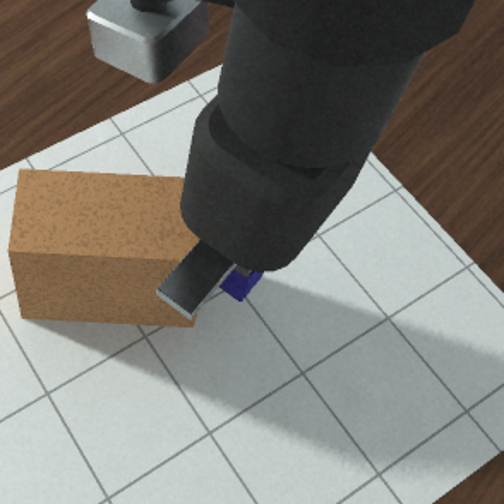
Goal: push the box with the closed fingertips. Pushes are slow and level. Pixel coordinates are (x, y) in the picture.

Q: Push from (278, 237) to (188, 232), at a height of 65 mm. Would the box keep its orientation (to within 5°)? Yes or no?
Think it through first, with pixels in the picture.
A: In the picture, it goes mostly left.
The center of mass is at (110, 252). Projected to the push's height, it's at (111, 227).
The push's line passes through the center of mass.
Pushing left, through the center of mass, slides it with almost no turn.
Answer: Yes
